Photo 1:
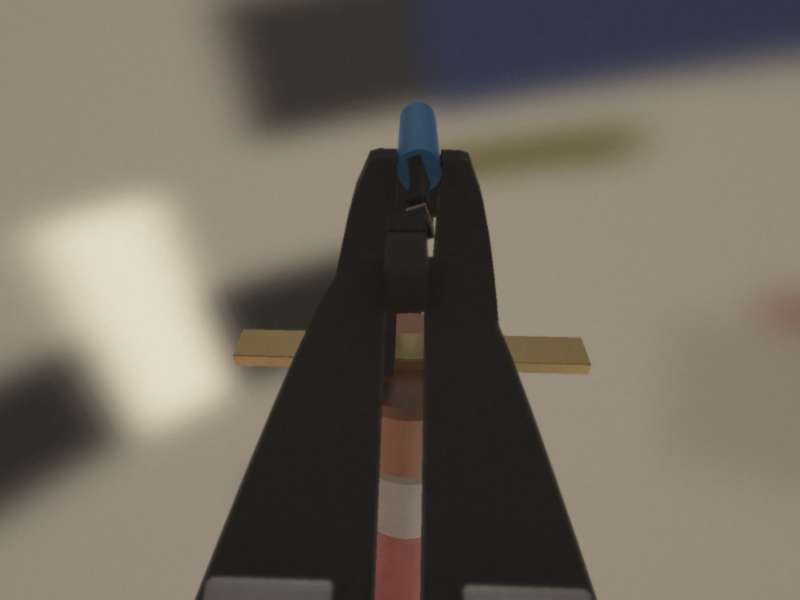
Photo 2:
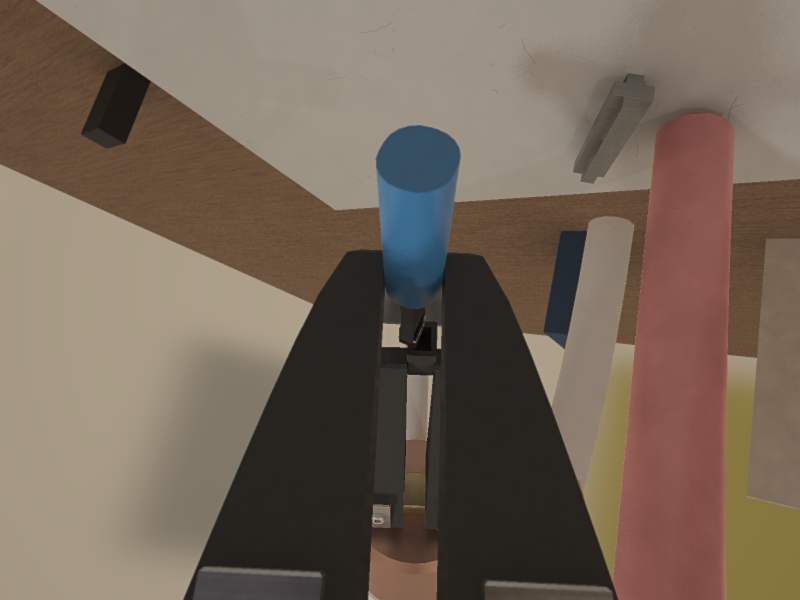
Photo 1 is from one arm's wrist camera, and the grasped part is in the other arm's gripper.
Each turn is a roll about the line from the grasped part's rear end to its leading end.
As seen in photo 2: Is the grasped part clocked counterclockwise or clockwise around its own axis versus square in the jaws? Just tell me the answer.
Clockwise
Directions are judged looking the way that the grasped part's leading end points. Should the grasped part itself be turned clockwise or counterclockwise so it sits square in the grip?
Counterclockwise
